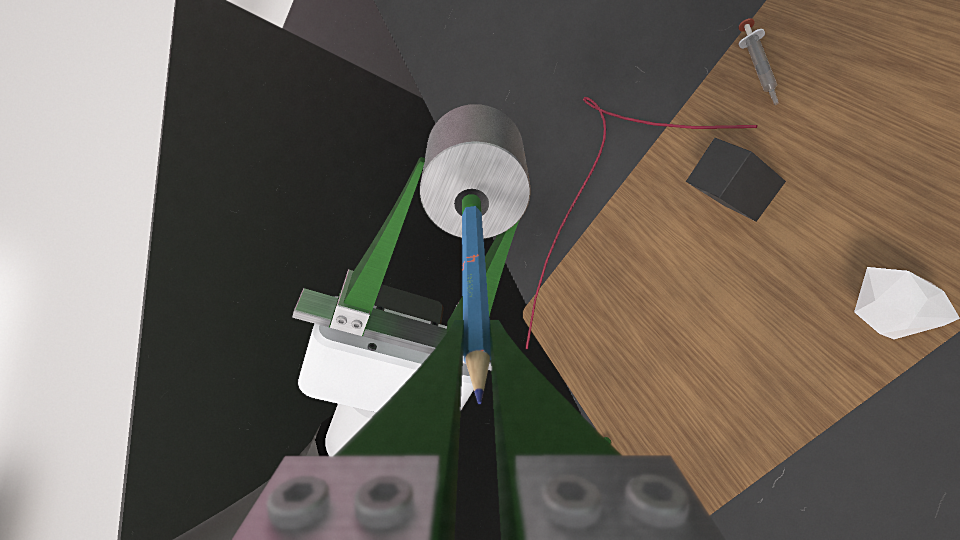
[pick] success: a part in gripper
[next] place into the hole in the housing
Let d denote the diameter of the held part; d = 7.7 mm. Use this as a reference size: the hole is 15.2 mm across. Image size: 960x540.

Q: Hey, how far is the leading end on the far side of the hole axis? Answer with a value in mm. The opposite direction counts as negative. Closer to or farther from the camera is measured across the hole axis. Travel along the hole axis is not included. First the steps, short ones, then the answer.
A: Leading end at [471, 201], hole at [471, 204]
Gap along the axis ≈ 11.7 mm
Pushed straight in, it lands at [471, 187]
Its miss has a component of 16.9 px towards the camera
Scale that way ≈ 2.05 px/mm
Offset = 16.9 / 2.05 = 8.2 mm
=> -8.2
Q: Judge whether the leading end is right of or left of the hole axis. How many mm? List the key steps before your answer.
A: Leading end at [471, 201], hole at [471, 204]
Gap along the axis ≈ 11.7 mm
Pushed straight in, it lands at [471, 187]
Its miss has a component of 0.4 px left
Scale that way ≈ 2.34 px/mm
Offset = 0.4 / 2.34 = 0.2 mm
=> Left, 0.2 mm
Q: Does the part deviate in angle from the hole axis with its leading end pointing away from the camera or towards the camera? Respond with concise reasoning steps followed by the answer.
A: Leading end at [471, 201]
50 mm back along its center line: [474, 277]
If it were straight, that would be at [470, 281]
The difference has a component of 3.6 px towards the camera
At about 2.36 px/mm, that's 3.6 / 2.36 = 1.5 mm
Its tail end leans asin(1.5 / 50) = 2° that way, so its leading end points away from the camera
=> Away
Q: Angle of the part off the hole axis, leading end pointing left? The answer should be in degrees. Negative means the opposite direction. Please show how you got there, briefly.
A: Leading end at [471, 201]
50 mm back along its center line: [474, 277]
If it were straight, that would be at [470, 281]
The difference has a component of 3.9 px right
At about 3.09 px/mm, that's 3.9 / 3.09 = 1.3 mm
Its tail end leans asin(1.3 / 50) = 1° that way, so its leading end points left
=> +1
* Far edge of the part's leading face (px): [471, 207]
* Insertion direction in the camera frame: [0.00, -0.65, 0.76]
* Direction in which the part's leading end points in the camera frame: [-0.03, -0.62, 0.78]
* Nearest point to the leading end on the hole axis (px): [471, 218]
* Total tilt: 2°
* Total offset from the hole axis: 8.3 mm
